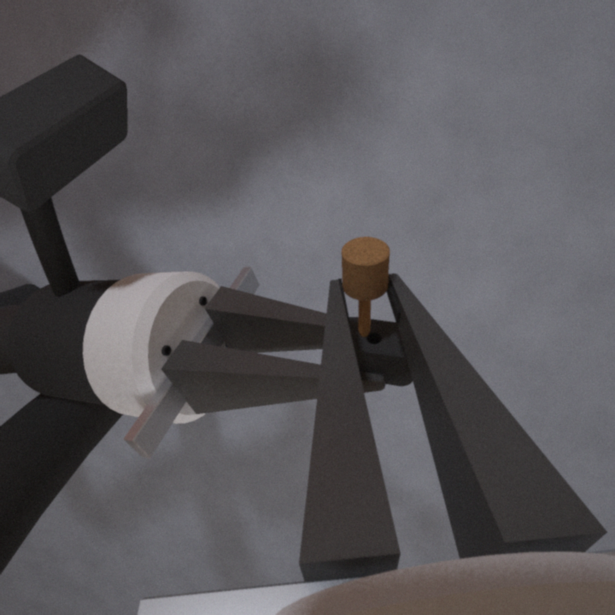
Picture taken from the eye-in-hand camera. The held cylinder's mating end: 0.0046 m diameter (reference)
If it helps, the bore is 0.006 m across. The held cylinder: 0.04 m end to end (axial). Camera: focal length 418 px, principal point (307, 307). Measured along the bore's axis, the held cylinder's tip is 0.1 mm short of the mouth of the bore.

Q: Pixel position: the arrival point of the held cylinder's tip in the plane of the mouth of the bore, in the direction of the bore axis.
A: (364, 334)
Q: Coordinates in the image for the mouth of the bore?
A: (374, 338)
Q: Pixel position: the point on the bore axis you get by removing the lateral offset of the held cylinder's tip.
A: (374, 338)
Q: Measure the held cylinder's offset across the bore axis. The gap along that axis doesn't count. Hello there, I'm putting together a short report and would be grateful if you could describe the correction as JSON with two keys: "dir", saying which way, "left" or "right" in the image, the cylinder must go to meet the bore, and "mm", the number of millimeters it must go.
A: {"dir": "right", "mm": 4}
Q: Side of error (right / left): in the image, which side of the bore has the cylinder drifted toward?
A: Left
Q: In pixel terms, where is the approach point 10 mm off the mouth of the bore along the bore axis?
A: (374, 320)
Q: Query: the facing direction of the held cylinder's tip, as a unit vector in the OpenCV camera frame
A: [0.08, 0.73, 0.68]
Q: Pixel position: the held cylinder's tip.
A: (364, 334)
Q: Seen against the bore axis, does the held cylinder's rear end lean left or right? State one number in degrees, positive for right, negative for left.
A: 0
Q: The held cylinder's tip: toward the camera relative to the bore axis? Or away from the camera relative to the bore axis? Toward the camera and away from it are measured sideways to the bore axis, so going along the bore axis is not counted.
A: away
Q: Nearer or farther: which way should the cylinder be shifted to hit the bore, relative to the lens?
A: Nearer
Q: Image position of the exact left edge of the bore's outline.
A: (366, 338)
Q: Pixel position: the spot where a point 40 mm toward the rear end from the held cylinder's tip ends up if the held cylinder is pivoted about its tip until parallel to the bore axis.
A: (365, 250)
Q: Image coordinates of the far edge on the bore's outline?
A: (374, 332)
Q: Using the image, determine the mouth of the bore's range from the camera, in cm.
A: 16.4 cm
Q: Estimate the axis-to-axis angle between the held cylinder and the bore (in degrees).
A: 0°
